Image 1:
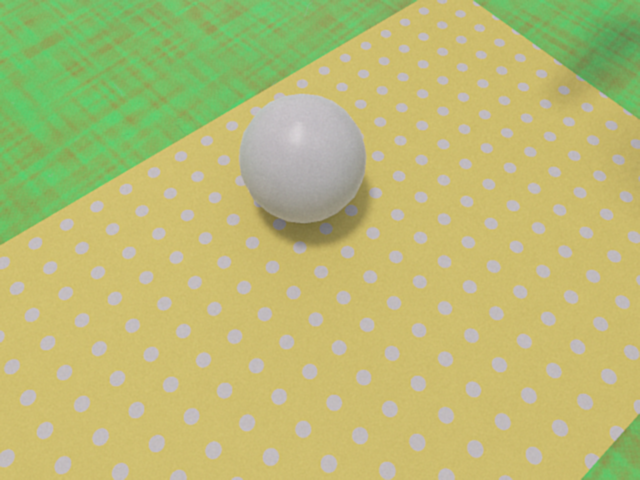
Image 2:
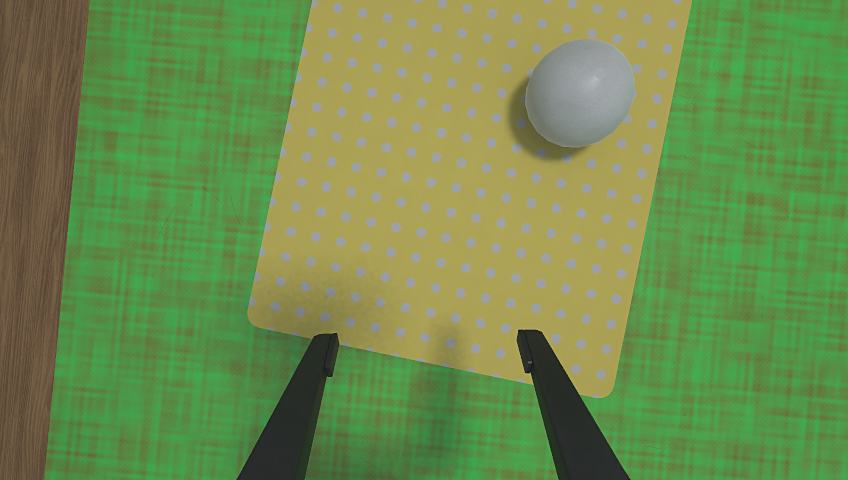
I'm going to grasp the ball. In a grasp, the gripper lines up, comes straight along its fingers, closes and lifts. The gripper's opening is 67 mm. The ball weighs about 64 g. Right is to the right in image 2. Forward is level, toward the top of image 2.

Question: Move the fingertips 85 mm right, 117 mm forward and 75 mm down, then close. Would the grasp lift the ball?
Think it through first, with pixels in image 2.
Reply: Open fingertips: (518, 99) and (636, 96)
Their height above the table: 36 mm
Way in: clear.
The fingers overlap it by 22 mm from their tips.
Width at the pads: 55 mm
Once gripped, the pads press on it about 15° from head-on.
Weight: about 64 g
Center of mass: (577, 95)
The pads can hold that.
Answer: Yes
